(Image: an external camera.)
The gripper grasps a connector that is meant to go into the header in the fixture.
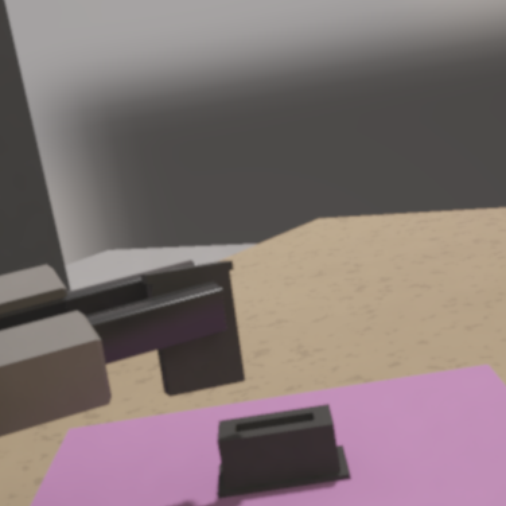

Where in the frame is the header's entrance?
(274, 422)
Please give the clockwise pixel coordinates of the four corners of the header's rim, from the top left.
(235, 424), (313, 412), (314, 420), (234, 432)
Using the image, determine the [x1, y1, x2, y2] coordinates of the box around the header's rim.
[234, 412, 314, 432]
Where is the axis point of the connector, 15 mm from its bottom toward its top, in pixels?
(194, 321)
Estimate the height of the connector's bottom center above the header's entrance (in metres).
0.0123
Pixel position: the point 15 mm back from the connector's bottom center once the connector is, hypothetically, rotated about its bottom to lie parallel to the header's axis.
(192, 323)
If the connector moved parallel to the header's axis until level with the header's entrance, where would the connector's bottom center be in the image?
(214, 438)
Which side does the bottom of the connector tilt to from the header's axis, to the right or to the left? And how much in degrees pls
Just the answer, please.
2° left
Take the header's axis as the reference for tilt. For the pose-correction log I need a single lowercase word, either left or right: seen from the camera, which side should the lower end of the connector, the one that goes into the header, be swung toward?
right
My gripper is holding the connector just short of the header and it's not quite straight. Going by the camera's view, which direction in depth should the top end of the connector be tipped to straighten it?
Toward the camera
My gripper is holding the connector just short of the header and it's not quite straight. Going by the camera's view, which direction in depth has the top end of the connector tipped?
Away from the camera
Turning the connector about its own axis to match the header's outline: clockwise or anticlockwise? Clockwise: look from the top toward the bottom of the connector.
Clockwise
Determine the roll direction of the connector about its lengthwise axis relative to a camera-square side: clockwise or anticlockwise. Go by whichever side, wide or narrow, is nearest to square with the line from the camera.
Anticlockwise
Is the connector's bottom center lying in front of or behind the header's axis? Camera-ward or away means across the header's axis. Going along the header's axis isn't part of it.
In front
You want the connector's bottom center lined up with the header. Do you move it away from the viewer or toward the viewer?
Away
